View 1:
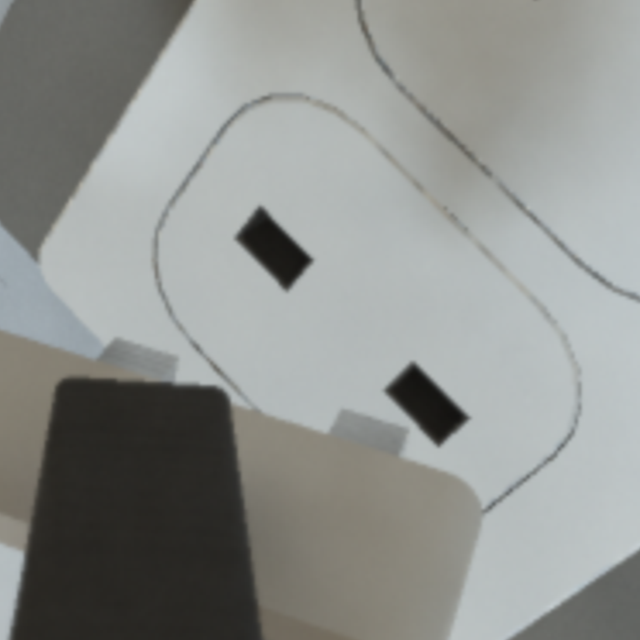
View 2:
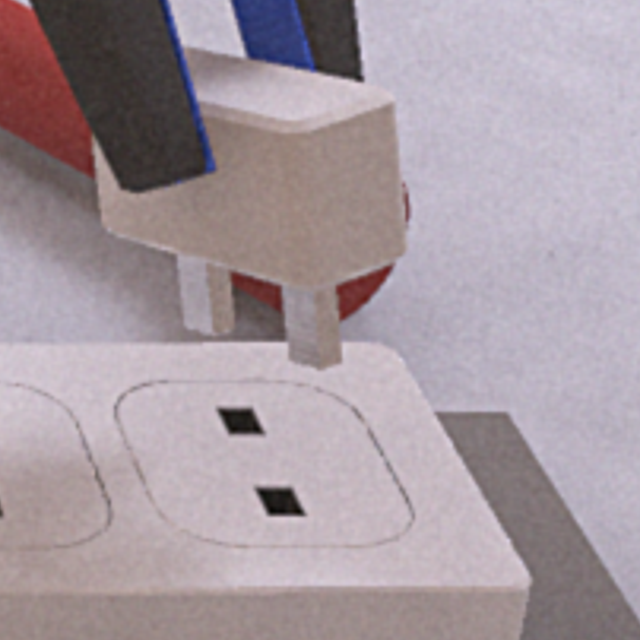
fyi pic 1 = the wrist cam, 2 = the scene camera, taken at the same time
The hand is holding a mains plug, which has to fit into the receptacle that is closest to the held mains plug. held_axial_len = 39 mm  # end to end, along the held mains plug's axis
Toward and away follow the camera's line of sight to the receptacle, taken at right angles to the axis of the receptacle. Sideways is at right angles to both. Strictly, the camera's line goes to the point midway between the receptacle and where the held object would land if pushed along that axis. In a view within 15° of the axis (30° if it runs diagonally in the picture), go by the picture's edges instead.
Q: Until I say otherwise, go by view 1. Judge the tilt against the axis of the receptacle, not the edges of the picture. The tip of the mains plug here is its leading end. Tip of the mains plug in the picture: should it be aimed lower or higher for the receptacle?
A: lower
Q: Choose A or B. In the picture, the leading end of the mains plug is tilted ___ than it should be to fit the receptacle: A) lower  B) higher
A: B
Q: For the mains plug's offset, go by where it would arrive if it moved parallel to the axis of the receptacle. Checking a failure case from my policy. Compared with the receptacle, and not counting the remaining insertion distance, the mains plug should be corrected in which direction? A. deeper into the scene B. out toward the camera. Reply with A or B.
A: A
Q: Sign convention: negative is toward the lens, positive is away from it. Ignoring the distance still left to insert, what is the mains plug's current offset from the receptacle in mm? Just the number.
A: -2
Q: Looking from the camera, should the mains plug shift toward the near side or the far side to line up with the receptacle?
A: Far side
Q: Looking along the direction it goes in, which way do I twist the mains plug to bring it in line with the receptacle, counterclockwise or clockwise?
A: Twist it 27° clockwise.
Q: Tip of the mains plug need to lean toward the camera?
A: Yes
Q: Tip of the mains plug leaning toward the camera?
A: No
